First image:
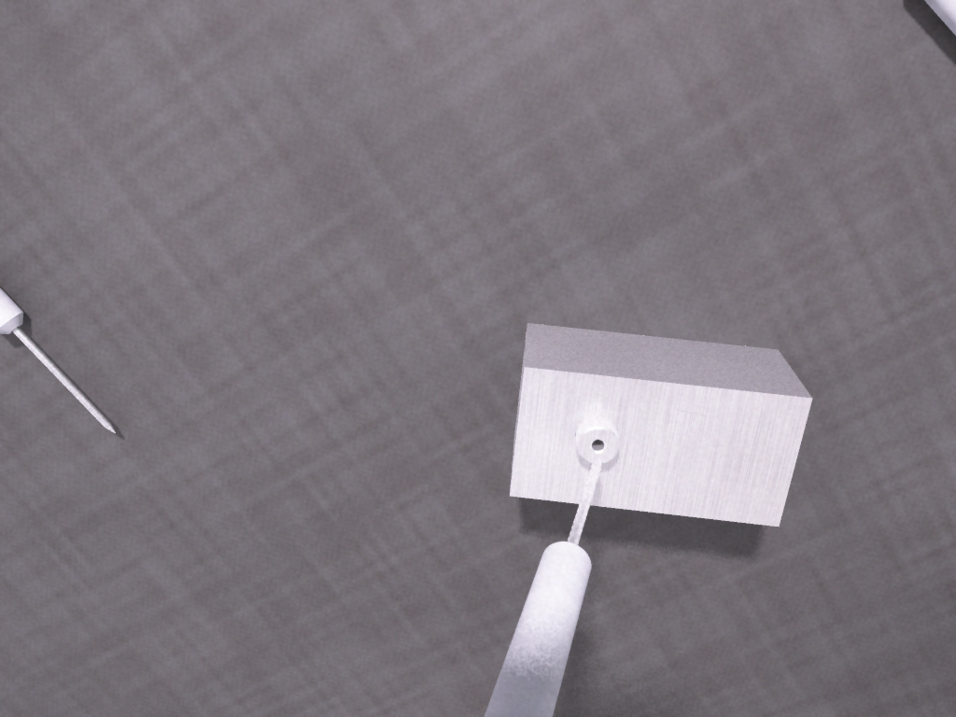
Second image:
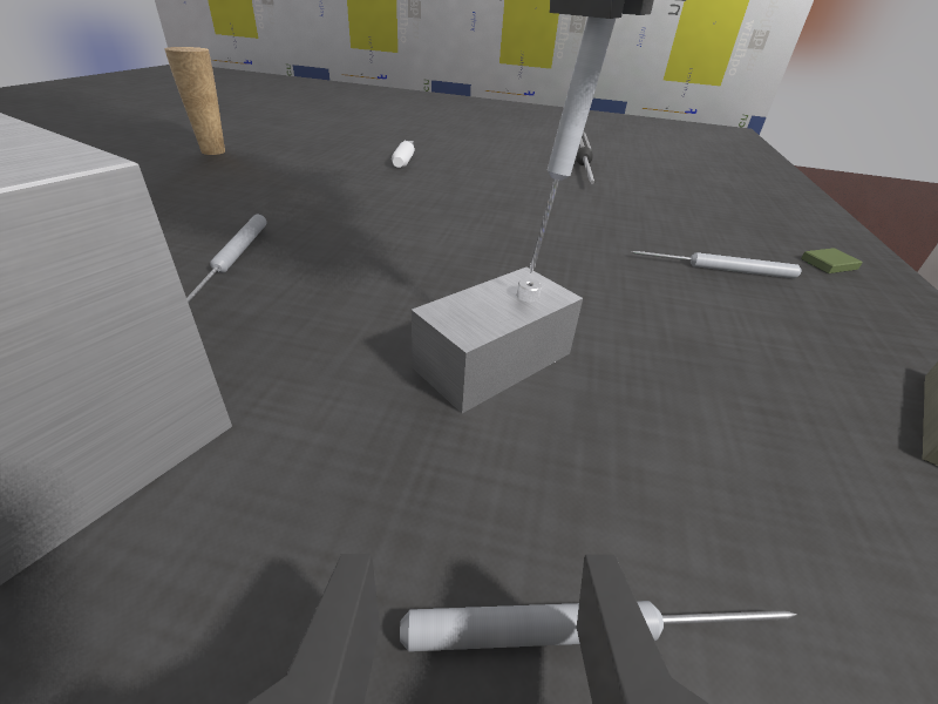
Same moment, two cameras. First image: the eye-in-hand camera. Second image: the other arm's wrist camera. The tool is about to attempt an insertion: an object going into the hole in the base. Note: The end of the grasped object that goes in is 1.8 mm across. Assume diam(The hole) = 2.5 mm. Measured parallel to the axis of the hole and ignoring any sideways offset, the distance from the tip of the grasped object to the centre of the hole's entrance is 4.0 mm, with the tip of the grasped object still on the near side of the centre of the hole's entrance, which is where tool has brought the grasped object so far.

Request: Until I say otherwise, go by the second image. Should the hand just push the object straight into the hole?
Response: Not yet. Swing the object's rear end 7° to the left and 9° nearer to the camera, pivoting on its tip. Then push it straight in.
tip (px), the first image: [599, 458]
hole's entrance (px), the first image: [598, 446]
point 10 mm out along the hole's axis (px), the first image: [601, 471]
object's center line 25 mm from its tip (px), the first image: [577, 527]
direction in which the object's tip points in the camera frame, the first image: [0.27, -0.36, 0.89]
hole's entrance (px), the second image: [529, 283]
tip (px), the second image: [530, 273]
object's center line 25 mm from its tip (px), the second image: [549, 204]
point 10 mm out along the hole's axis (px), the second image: [533, 258]
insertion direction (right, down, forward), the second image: [-0.07, 0.80, 0.60]
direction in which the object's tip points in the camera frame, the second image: [-0.20, 0.86, 0.47]
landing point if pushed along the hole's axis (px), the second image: [528, 283]
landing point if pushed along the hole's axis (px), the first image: [598, 448]
